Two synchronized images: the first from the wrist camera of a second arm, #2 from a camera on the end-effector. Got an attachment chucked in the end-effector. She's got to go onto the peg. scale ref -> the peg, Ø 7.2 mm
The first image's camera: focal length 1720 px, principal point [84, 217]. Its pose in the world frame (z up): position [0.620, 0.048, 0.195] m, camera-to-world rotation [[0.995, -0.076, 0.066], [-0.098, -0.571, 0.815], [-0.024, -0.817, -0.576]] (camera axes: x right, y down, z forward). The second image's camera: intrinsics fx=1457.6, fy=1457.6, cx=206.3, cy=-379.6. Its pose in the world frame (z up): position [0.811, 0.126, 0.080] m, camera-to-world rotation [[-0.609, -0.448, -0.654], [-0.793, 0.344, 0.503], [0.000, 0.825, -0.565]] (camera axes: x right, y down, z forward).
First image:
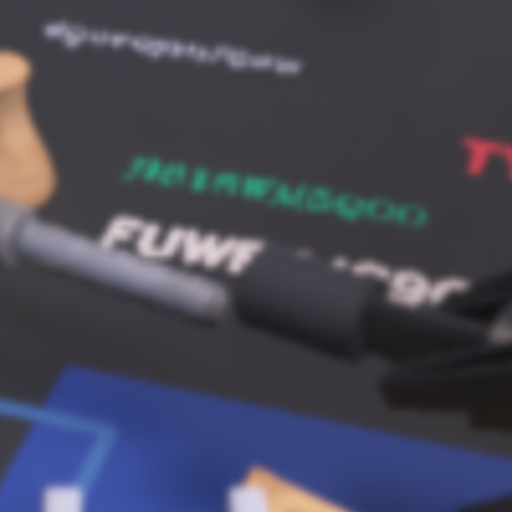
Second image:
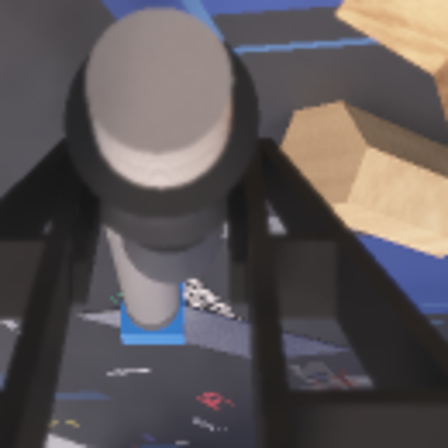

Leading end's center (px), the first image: [255, 283]
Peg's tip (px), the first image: [224, 310]
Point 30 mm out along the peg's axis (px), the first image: [403, 373]
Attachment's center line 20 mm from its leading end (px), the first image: [381, 326]
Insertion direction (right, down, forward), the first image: [-0.85, -0.29, 0.44]
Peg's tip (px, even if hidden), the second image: [125, 140]
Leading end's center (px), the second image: [172, 228]
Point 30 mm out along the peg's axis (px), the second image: [113, 70]
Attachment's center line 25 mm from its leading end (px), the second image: [167, 178]
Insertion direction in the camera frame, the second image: [0.00, 0.57, 0.83]
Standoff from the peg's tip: 8.3 mm
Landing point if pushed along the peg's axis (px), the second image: [173, 243]
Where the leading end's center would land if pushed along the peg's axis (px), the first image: [205, 266]
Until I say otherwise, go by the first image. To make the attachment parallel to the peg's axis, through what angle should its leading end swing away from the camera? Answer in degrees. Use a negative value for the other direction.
0
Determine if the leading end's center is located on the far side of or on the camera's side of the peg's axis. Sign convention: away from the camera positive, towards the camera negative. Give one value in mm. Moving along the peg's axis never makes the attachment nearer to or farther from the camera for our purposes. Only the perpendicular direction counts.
-13.5
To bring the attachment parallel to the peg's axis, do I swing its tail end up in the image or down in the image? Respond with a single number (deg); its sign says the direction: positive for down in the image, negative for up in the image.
0
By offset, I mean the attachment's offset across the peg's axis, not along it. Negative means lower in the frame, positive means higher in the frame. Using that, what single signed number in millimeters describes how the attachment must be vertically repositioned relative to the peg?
-5.5 mm
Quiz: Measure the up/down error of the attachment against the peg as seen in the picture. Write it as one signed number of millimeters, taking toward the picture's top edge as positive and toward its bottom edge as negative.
+5.5 mm
